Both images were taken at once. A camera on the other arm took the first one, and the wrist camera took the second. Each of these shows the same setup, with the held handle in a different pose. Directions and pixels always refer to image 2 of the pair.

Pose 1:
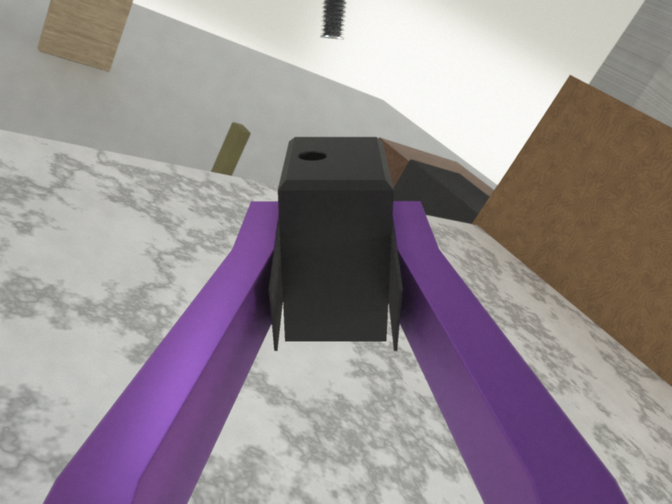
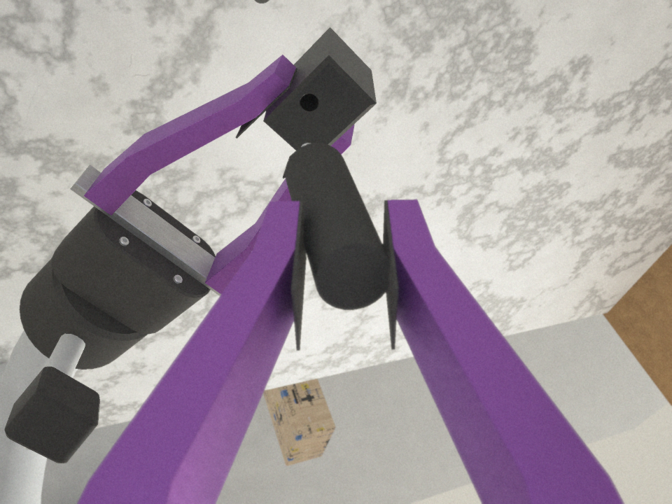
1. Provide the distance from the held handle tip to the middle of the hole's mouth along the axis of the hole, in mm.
30

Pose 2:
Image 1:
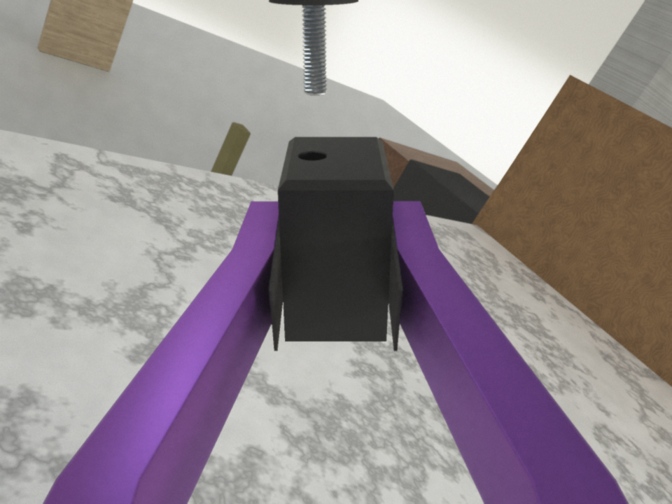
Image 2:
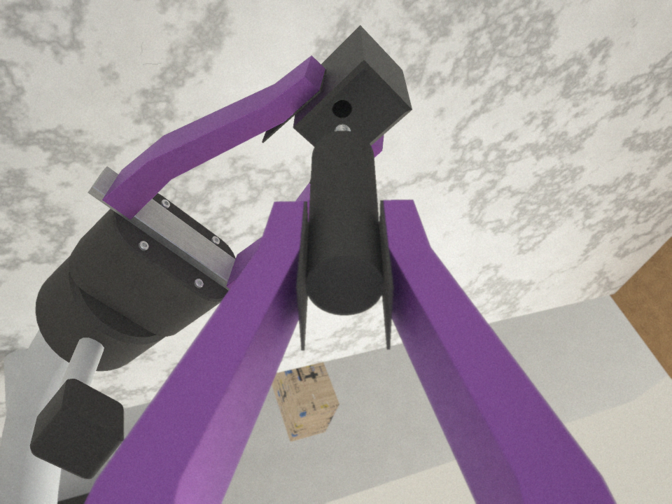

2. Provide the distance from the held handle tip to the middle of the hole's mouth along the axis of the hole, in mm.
17

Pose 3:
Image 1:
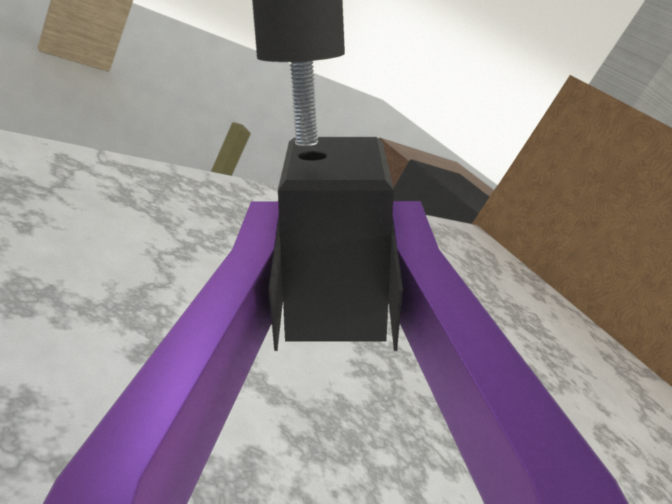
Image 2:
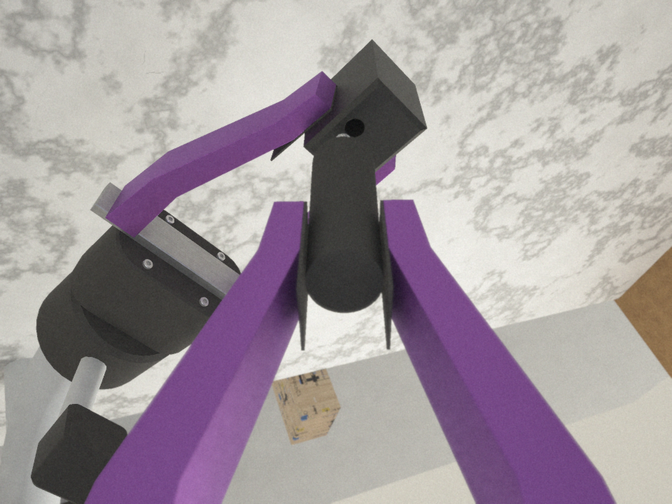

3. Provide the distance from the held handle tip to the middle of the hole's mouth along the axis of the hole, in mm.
5

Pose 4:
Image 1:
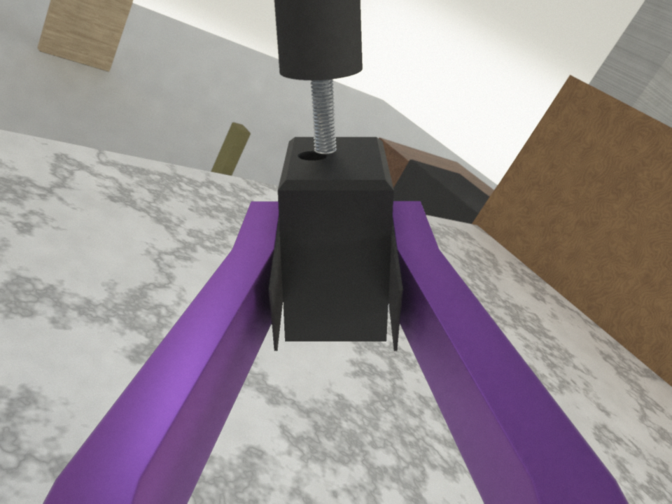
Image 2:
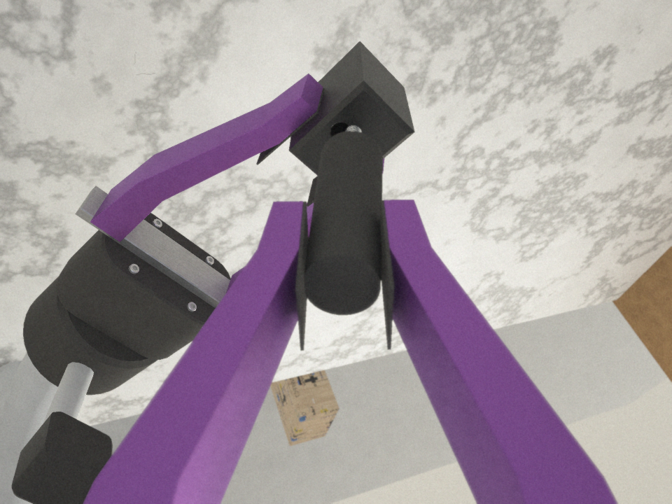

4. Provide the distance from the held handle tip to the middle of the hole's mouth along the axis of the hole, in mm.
0

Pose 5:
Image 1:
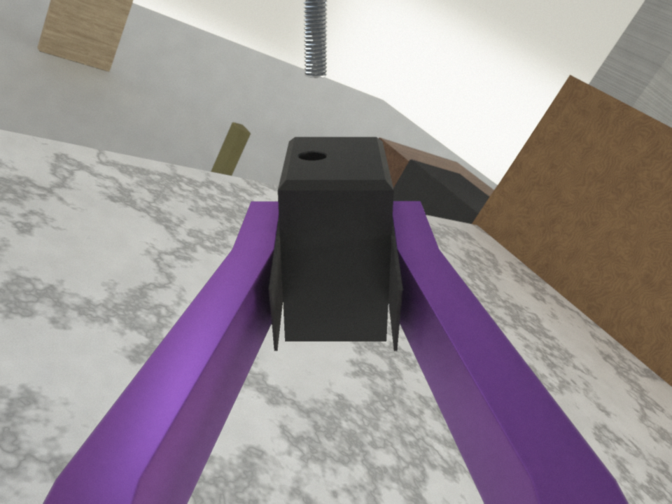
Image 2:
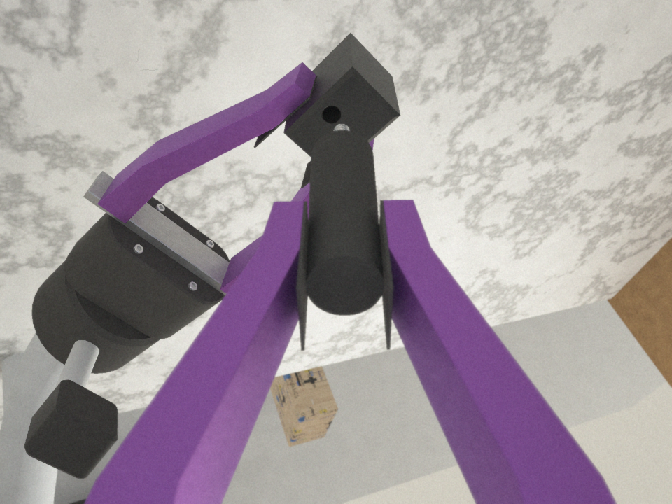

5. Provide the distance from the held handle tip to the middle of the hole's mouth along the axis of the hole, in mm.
20

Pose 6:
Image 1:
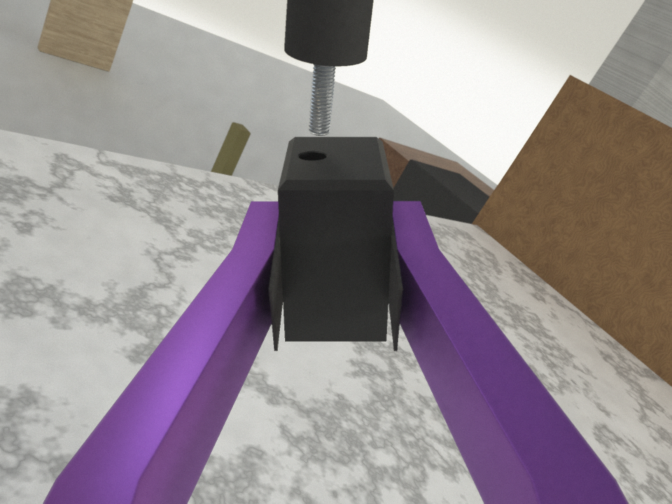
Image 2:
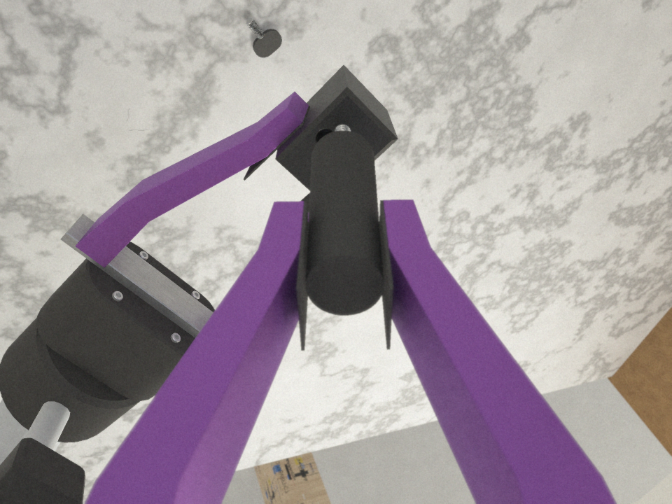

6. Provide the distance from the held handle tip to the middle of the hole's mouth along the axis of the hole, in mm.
4
